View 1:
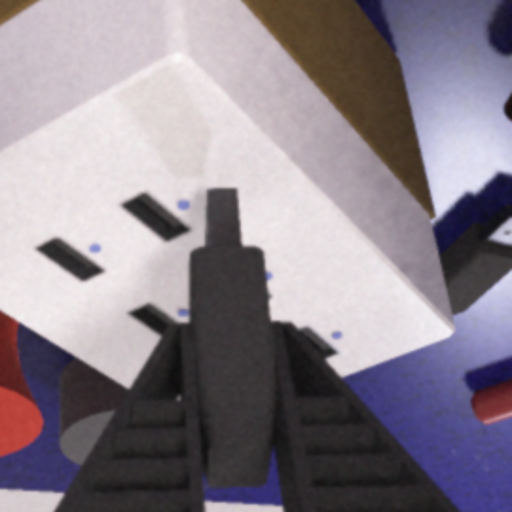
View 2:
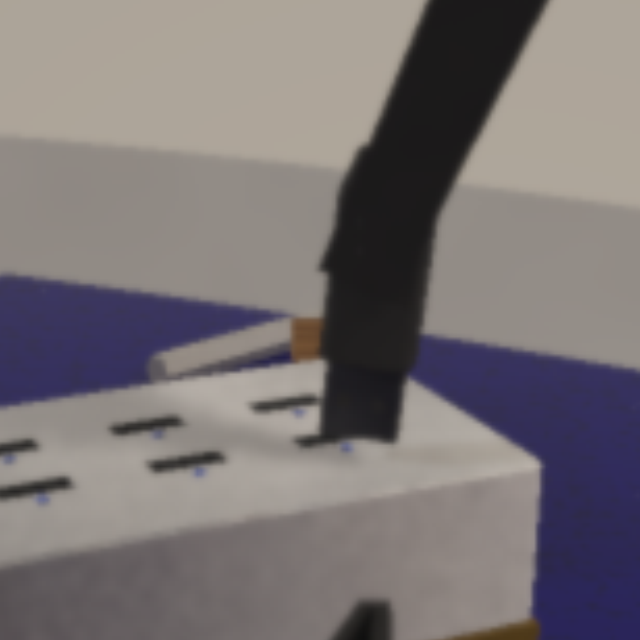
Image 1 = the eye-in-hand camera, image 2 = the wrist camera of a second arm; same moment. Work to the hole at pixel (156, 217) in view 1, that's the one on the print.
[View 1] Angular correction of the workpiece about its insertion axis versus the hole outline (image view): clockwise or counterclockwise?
counterclockwise

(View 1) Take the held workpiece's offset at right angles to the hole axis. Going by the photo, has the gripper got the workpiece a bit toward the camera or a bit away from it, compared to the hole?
A bit toward the camera, 4.9 mm.

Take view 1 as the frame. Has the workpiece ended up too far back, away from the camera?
No

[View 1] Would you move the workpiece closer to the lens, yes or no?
No

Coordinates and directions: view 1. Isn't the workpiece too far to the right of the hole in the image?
Yes

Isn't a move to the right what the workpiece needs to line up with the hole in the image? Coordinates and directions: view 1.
No

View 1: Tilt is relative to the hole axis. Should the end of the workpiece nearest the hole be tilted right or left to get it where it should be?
left

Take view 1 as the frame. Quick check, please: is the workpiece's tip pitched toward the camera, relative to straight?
No
